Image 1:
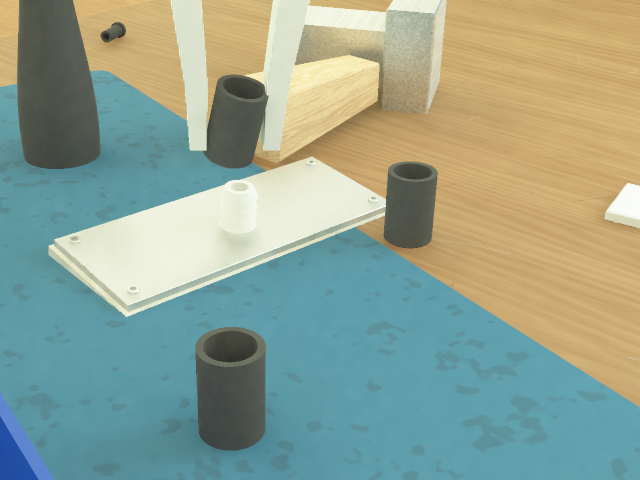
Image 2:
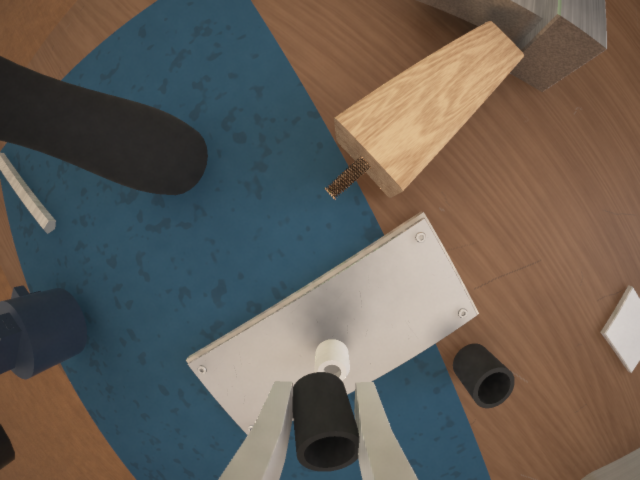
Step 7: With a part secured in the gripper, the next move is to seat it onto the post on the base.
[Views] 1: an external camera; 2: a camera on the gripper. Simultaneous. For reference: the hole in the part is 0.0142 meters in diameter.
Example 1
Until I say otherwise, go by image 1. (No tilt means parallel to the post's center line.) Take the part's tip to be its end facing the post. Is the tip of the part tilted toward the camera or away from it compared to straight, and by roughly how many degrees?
Away from the camera, 6°
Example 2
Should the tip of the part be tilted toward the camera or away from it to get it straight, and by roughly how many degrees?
Toward the camera, 6°
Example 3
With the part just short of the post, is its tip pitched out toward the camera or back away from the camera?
Back away from the camera
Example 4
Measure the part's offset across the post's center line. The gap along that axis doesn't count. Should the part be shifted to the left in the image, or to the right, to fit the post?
It should be shifted to the right.
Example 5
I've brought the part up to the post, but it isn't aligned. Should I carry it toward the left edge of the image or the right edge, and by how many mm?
The right edge, 4 mm
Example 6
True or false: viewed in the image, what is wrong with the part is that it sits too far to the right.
False
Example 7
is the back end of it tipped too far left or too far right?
right
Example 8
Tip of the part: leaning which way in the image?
Left
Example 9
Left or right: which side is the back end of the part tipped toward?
Right
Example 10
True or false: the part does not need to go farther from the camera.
False
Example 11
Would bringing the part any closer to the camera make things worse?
Yes
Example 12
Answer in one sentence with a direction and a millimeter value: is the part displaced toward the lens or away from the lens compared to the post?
It is displaced 1 mm toward the lens.
